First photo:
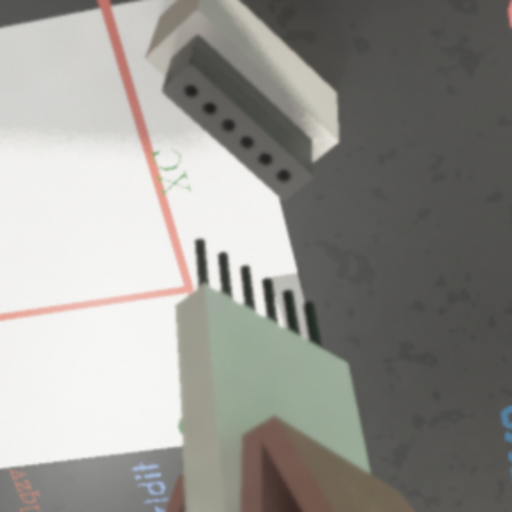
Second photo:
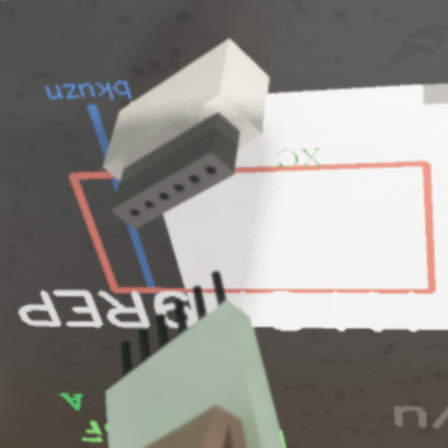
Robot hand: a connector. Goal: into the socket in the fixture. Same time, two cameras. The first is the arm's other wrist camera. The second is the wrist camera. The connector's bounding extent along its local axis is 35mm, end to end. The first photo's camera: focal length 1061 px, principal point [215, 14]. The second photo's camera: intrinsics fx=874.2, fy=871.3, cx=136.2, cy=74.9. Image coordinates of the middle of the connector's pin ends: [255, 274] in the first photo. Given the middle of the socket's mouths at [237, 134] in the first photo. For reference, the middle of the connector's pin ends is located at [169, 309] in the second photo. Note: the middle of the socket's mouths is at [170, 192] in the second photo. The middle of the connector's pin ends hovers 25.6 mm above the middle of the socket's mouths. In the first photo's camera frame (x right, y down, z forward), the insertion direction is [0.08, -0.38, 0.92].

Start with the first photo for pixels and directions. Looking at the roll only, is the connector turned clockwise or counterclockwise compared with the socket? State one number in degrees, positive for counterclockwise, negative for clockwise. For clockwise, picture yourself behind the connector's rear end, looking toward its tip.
0

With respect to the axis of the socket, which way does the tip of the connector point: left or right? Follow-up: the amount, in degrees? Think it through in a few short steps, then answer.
Tip at [255, 274]
10 mm back along its center line: [266, 350]
If it were straight, that would be at [251, 332]
The difference has a component of 17.1 px right
At about 9.6 px/mm, that's 17.1 / 9.6 = 1.8 mm
Its rear end leans asin(1.8 / 10) = 10° that way, so its tip points left
Final answer: 10 degrees left

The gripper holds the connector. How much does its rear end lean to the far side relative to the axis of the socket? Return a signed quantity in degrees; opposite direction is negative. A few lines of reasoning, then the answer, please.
If it were straight, the connector would be seen about 36° from end-on
It's seen about 51° from end-on
Its rear end leans 51 - 36 = 15° to the far side, so its tip points to the near side
Final answer: +15

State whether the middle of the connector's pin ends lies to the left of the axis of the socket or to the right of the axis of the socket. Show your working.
Tip at [255, 274], socket at [237, 134]
Gap along the axis ≈ 25.6 mm
Pushed straight in, it lands at [265, 159]
Its miss has a component of 29.8 px right
Scale that way ≈ 7.46 px/mm
Offset = 29.8 / 7.46 = 4.0 mm
Final answer: right

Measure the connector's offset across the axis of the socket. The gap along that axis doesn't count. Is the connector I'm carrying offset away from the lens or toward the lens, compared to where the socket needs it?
It's offset away from the lens.

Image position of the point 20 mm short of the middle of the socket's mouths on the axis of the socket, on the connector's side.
[226, 217]

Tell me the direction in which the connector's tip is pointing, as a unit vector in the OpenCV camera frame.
[-0.08, -0.60, 0.79]

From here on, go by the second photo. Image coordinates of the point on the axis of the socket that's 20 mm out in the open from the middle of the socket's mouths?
[150, 290]

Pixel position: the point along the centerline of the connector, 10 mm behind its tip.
[178, 365]

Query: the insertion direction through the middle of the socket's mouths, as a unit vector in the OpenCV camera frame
[0.18, -0.62, 0.77]

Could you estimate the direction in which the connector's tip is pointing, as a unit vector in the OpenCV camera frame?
[-0.08, -0.49, 0.87]

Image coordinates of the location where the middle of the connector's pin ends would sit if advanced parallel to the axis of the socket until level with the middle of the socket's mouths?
[193, 180]

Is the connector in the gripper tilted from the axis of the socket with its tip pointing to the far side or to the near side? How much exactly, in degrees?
11 degrees to the far side
